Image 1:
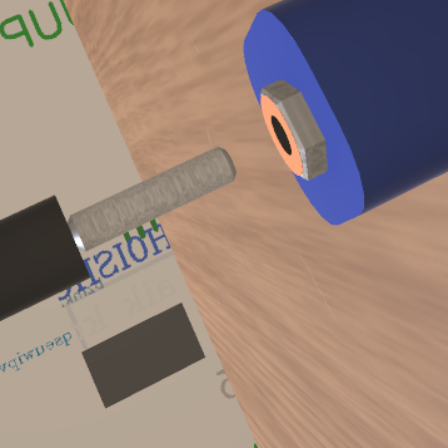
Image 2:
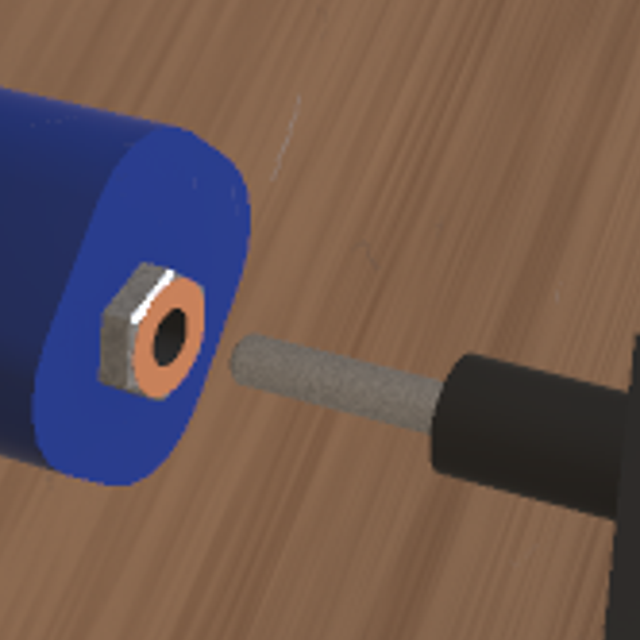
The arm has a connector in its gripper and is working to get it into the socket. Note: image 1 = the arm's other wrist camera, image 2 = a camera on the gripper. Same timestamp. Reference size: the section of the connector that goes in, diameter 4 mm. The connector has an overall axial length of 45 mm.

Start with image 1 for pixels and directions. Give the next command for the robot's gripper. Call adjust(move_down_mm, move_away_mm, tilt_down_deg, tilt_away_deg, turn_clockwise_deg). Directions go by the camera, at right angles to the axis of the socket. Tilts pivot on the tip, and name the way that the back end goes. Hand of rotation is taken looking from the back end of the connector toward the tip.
adjust(-0.2, 0.1, 0, 0, 0)
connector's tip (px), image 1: (230, 161)
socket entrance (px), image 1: (281, 135)
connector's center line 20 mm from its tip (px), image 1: (54, 244)
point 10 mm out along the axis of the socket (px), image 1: (197, 174)
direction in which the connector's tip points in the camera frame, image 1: [0.90, -0.39, 0.20]
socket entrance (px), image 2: (170, 337)
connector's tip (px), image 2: (239, 356)
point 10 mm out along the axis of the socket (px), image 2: (285, 367)
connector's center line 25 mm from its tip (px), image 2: (545, 436)
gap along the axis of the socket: 6 mm
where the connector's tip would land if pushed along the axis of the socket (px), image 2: (168, 338)
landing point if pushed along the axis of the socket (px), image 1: (282, 136)
